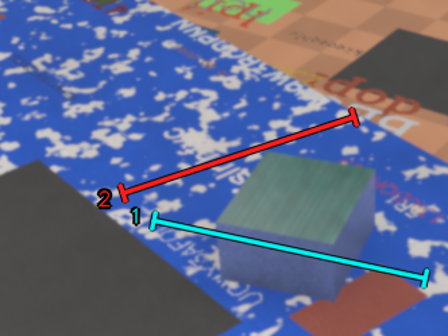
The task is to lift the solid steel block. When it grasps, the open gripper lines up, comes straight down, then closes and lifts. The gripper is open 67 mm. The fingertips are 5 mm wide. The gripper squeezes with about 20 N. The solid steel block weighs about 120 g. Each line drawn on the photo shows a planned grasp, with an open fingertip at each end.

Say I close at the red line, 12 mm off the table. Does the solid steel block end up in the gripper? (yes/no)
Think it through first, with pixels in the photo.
Open fingertips: (122, 193) and (354, 117)
Way in: clear.
Between the pads: nothing. They close 6 mm to the side of it.
Answer: no
